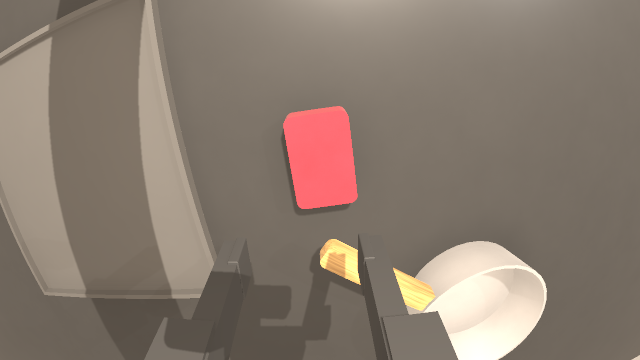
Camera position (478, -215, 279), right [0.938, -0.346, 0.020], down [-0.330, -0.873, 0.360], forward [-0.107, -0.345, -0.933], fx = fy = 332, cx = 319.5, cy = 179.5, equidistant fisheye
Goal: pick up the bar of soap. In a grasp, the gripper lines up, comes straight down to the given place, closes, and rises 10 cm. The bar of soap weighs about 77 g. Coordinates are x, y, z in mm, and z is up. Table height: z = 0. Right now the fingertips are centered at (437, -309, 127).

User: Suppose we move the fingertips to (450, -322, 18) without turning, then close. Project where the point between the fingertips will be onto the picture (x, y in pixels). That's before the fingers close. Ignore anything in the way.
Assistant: (326, 189)

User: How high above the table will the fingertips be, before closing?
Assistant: 18 mm

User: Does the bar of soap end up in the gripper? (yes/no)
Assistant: yes
